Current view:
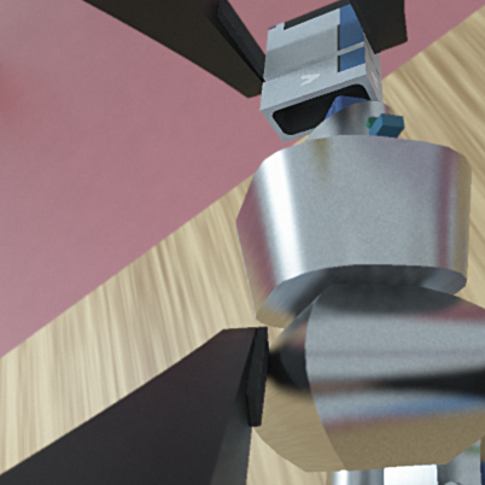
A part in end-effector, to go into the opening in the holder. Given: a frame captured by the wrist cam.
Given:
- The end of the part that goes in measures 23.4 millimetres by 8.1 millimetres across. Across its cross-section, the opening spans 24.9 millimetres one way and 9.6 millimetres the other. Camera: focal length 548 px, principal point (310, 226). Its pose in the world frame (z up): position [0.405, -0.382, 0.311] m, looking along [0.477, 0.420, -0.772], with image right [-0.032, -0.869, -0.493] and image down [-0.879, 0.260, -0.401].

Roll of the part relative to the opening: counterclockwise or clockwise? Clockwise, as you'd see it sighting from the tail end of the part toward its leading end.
counterclockwise
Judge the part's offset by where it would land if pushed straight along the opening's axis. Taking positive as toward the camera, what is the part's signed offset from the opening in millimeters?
+0.9 mm
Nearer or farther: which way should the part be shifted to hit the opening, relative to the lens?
Farther
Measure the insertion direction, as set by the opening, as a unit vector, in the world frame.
[0.99, 0.00, -0.11]
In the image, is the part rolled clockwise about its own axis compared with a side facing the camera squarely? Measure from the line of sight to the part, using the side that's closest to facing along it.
yes
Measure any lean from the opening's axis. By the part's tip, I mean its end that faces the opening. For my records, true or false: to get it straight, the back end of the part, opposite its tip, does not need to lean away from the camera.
True
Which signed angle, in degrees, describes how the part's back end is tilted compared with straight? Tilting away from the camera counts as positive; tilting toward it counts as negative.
+11°
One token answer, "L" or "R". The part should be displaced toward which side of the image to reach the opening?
L
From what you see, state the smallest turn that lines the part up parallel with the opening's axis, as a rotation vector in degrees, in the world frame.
[0, 12, 1]
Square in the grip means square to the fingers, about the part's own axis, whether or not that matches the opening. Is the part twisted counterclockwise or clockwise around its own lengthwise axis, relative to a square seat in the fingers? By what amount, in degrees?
17° clockwise
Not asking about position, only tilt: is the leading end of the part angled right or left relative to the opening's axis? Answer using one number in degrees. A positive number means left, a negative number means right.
+5
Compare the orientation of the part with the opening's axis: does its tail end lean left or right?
right
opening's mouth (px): (321, 110)
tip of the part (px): (337, 125)
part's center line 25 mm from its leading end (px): (346, 218)
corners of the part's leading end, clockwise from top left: (337, 95), (369, 99), (337, 150), (309, 147)
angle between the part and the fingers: 54°
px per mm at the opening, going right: 4.0
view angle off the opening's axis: 44°
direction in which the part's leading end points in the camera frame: [-0.06, -0.92, 0.40]
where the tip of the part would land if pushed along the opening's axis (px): (337, 108)
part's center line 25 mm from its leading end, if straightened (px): (337, 208)
